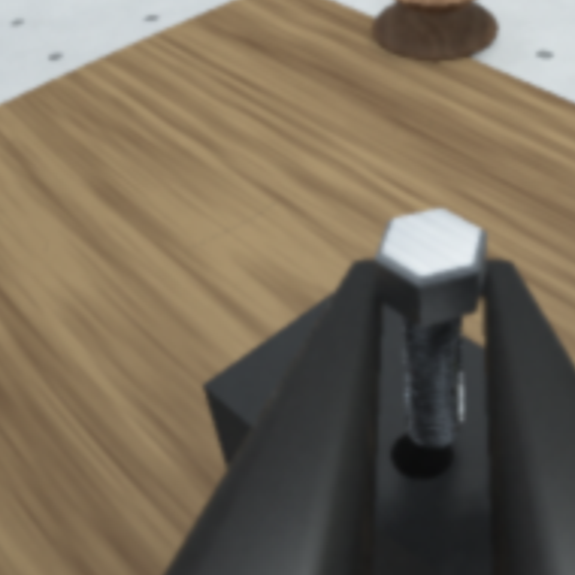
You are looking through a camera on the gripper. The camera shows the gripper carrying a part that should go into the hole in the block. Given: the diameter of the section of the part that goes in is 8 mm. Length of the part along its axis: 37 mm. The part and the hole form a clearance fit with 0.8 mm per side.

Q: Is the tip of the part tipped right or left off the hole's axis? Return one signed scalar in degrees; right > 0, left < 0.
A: 0
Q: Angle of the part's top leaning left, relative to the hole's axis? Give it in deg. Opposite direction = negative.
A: 0
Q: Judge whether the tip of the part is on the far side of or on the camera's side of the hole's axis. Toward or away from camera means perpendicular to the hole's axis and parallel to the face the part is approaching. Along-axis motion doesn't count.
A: Far side
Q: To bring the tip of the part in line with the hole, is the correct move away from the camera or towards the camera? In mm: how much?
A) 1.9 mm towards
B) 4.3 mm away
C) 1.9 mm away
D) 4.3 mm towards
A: A
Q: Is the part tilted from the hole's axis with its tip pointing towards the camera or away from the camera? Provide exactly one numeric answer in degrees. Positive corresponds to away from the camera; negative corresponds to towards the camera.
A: 1
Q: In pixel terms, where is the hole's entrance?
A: (421, 454)
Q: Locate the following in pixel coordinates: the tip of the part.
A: (434, 428)
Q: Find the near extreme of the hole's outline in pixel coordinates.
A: (421, 480)
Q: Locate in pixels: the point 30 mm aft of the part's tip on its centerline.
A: (432, 283)
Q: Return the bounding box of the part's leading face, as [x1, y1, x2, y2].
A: [408, 408, 459, 448]
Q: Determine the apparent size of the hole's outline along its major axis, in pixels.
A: 63 px
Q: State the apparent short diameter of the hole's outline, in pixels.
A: 50 px
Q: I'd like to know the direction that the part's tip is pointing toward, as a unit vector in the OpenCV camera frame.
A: [0.01, 0.81, 0.58]
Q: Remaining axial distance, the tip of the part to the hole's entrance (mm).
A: 4.1 mm
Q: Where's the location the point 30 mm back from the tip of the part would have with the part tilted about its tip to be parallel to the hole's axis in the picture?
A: (434, 281)
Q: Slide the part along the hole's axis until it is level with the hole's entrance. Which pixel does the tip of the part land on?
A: (434, 444)
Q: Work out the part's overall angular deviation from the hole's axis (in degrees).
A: 1°
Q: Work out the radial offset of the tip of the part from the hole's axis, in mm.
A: 2.7 mm
